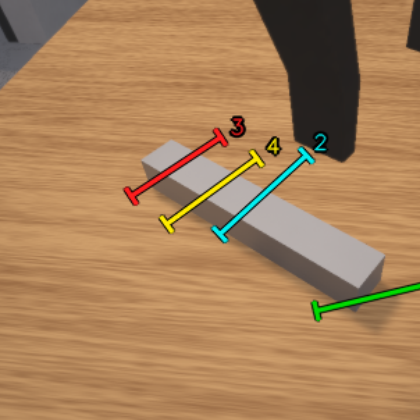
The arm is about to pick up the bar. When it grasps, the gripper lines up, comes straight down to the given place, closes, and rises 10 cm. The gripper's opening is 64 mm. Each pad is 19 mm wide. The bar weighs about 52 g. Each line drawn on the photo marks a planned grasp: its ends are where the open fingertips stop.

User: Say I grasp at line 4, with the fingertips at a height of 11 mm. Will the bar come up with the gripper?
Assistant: Yes.
